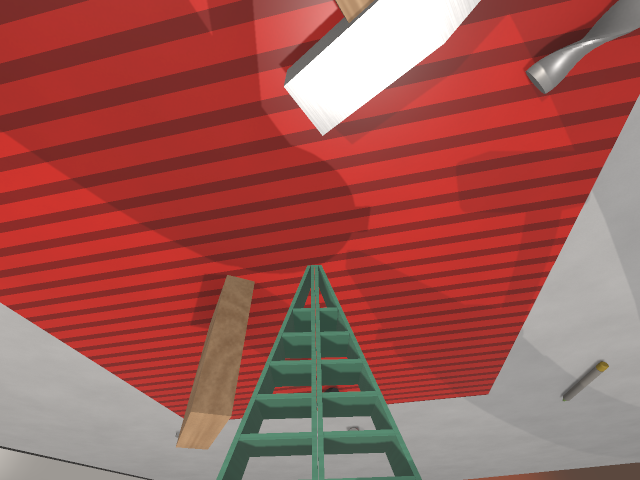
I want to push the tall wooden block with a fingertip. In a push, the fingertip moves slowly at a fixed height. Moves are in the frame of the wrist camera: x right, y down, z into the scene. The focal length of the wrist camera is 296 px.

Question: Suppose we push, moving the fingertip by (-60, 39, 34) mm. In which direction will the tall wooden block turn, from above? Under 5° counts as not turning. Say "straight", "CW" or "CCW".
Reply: CCW
